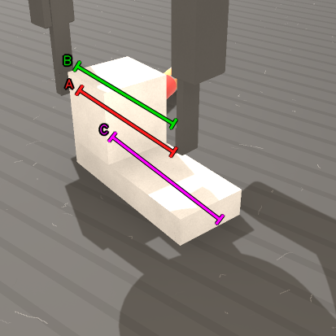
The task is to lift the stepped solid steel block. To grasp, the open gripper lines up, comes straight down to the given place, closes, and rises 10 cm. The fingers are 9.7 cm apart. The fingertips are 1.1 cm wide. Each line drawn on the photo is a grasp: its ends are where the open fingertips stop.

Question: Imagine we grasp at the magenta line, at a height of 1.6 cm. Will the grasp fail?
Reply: Yes
